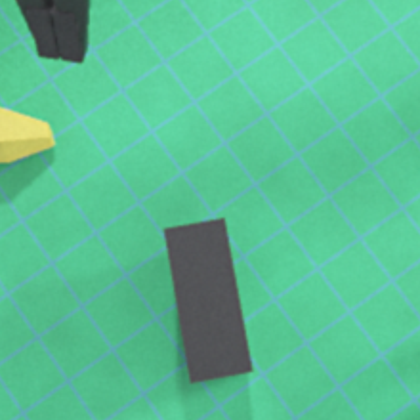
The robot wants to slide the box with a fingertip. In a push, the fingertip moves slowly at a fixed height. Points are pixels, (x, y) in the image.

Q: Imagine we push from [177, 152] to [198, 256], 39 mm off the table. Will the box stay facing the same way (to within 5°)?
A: Yes.
